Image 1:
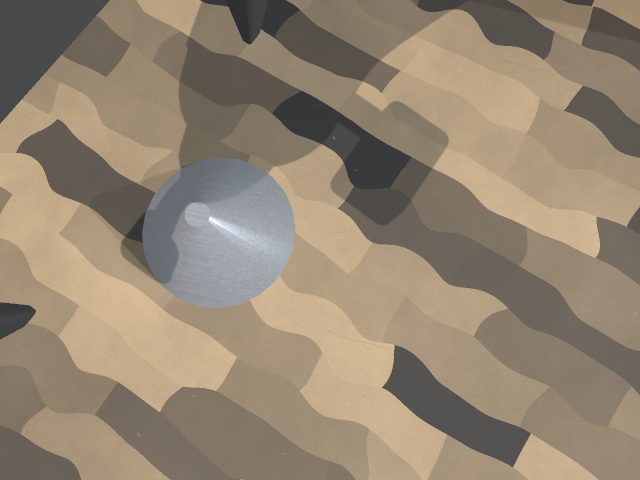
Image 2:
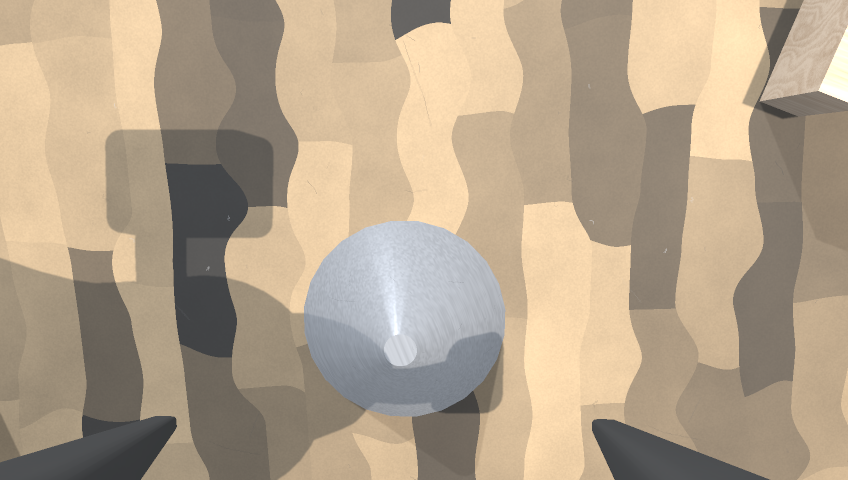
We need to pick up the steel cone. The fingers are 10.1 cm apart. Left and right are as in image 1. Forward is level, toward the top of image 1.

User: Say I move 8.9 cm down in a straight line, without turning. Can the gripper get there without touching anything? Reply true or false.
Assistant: false
